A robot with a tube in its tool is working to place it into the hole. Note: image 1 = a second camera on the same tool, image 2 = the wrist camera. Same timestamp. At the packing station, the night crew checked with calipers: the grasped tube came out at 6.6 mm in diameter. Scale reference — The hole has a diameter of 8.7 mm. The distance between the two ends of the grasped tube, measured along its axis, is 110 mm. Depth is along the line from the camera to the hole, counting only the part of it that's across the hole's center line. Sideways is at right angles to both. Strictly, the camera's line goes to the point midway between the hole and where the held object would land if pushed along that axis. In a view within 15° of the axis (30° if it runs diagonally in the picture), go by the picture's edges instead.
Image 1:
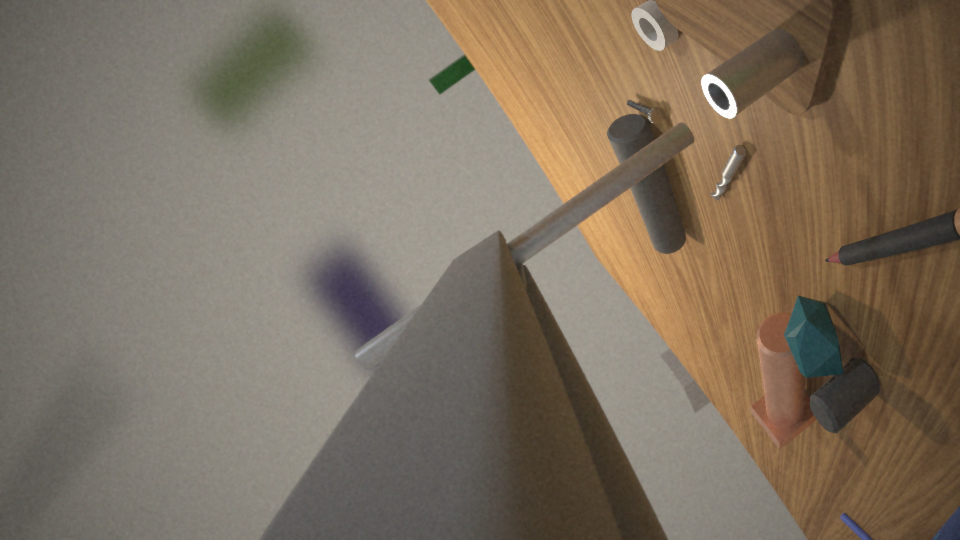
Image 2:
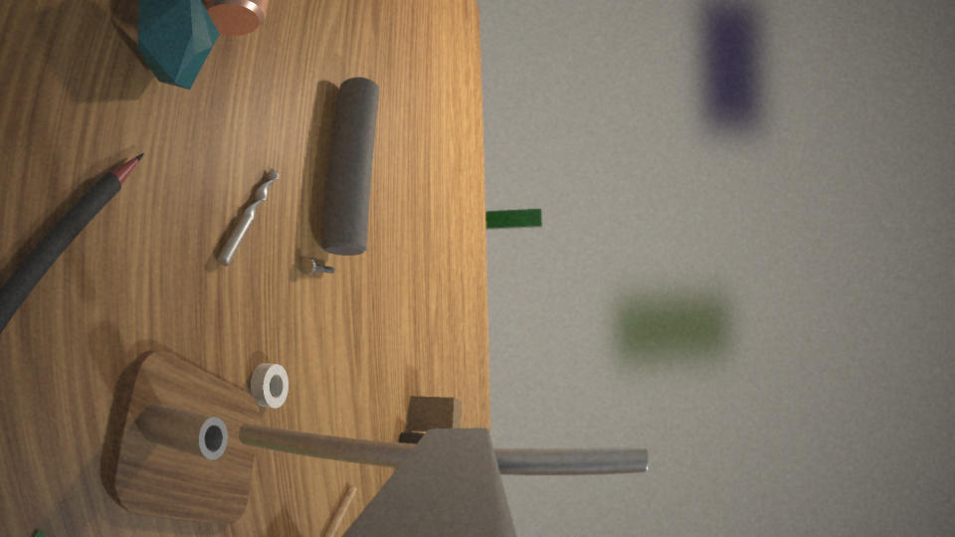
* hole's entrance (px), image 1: [718, 96]
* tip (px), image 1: [686, 132]
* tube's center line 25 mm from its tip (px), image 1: [615, 182]
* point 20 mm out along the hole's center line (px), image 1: [666, 133]
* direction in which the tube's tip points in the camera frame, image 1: [0.81, -0.57, -0.14]
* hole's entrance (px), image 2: [213, 438]
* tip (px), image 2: [245, 433]
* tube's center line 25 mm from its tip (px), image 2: [315, 445]
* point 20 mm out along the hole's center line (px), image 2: [262, 448]
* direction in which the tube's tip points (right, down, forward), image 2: [-0.98, 0.03, 0.17]
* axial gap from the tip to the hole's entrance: 14 mm
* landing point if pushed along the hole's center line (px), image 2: [212, 427]
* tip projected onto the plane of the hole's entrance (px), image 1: [721, 107]

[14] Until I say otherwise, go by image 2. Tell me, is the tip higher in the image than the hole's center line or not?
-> yes

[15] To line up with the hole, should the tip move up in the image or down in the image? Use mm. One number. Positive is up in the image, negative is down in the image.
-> -3

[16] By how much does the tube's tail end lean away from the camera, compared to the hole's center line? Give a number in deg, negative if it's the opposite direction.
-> 0
